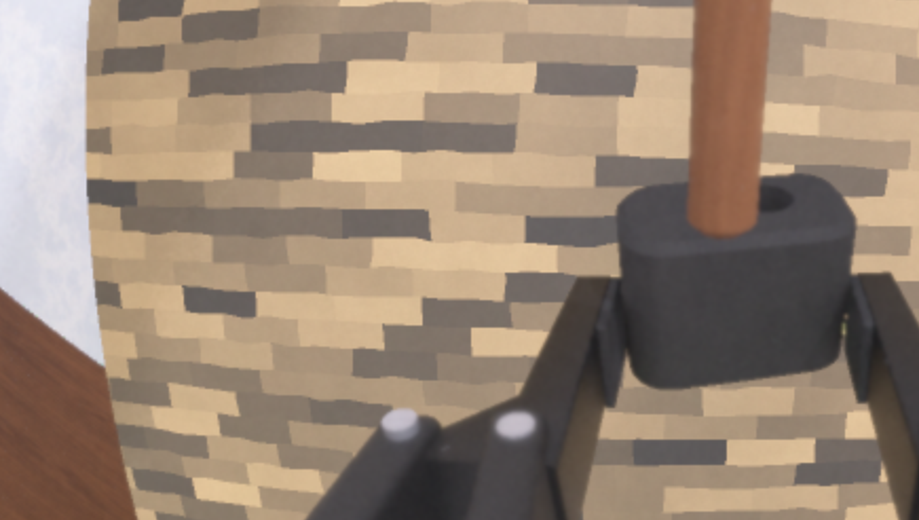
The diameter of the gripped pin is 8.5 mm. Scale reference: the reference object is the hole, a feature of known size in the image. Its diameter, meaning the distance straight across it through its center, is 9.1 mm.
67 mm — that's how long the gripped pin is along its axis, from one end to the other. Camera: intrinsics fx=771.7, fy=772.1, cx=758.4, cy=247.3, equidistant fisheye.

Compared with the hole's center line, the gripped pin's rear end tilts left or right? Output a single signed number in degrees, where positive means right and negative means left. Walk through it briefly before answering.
Leading end at (721, 228)
20 mm back along its center line: (729, 72)
If it were straight, that would be at (724, 75)
The difference has a component of 4.5 px right
At about 8.89 px/mm, that's 4.5 / 8.89 = 0.5 mm
Its rear end leans asin(0.5 / 20) = 1° that way, so its leading end points left
=> 1
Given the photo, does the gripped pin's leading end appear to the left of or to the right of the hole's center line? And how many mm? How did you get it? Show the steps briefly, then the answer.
Leading end at (721, 228), hole at (765, 198)
Gap along the axis ≈ 10.9 mm
Pushed straight in, it lands at (720, 299)
Its miss has a component of 41.2 px left
Scale that way ≈ 6.82 px/mm
Offset = 41.2 / 6.82 = 6.0 mm
=> left, 6.0 mm
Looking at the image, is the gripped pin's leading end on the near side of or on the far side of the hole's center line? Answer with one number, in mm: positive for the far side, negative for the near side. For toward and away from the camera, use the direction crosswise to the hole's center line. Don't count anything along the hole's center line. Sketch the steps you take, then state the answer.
Leading end at (721, 228), hole at (765, 198)
Gap along the axis ≈ 10.9 mm
Pushed straight in, it lands at (720, 299)
Its miss has a component of 101.2 px to the near side
Scale that way ≈ 3.65 px/mm
Offset = 101.2 / 3.65 = 27.7 mm
=> -27.7
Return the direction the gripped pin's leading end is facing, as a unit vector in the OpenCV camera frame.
[-0.06, 0.87, 0.49]
